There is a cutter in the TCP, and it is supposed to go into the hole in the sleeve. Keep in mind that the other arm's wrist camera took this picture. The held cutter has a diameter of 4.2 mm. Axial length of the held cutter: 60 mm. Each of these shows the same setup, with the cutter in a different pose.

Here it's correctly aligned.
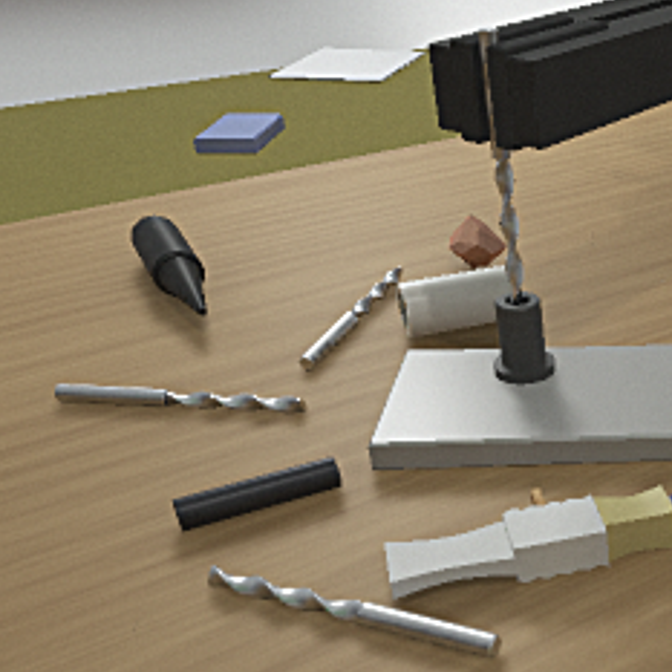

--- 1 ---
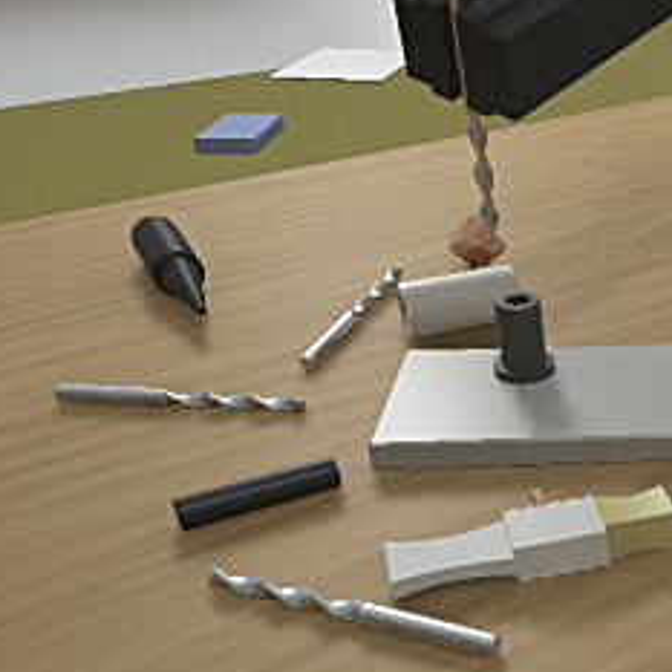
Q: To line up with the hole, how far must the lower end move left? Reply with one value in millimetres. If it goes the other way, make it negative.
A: -4.1
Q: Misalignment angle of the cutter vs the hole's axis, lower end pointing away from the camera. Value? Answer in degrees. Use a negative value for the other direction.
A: 17
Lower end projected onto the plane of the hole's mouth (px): [498, 291]

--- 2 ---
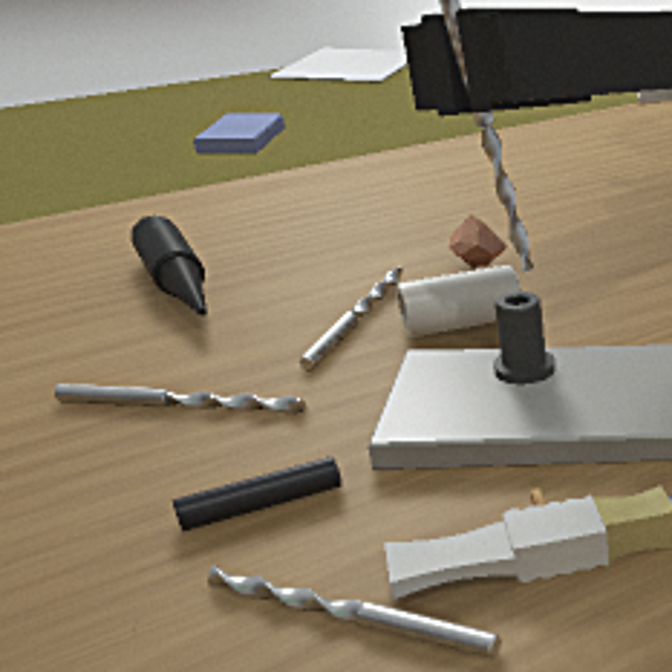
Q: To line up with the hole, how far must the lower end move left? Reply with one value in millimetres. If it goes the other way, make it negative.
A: 3.2
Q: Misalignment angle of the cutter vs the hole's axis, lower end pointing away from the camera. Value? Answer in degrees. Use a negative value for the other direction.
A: -10
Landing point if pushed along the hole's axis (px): [530, 293]
